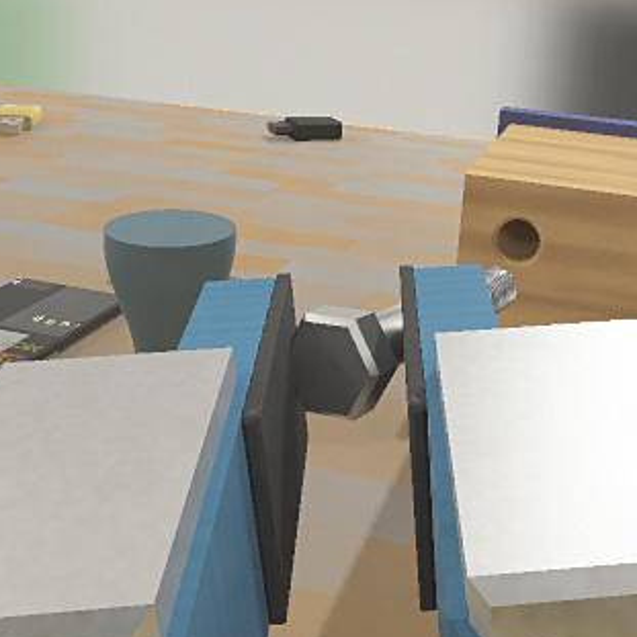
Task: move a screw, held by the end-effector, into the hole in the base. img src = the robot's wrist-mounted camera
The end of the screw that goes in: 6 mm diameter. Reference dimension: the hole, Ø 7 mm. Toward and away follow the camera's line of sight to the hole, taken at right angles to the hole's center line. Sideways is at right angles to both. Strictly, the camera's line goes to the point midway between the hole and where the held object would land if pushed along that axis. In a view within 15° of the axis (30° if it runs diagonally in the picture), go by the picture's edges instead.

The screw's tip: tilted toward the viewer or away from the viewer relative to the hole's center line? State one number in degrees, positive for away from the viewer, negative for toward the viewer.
2
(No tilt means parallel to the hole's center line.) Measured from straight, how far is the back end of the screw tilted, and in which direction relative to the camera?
2°, toward the camera
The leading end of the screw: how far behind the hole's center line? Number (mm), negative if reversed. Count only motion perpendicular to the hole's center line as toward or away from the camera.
0.3
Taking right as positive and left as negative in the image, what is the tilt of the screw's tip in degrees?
16°
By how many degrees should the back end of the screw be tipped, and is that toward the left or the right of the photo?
16°, toward the right.
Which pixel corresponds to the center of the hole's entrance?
(517, 241)
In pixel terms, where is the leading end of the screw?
(497, 288)
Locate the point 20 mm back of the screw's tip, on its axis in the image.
(430, 319)
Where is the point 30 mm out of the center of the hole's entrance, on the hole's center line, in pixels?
(487, 309)
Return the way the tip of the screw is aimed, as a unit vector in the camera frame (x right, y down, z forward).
[0.44, -0.07, 0.90]
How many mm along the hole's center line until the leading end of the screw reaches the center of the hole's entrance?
21.3 mm
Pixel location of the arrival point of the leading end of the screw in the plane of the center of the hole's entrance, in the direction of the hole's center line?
(517, 243)
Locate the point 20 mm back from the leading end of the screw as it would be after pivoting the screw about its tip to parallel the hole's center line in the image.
(470, 347)
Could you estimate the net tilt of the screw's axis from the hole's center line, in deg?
16
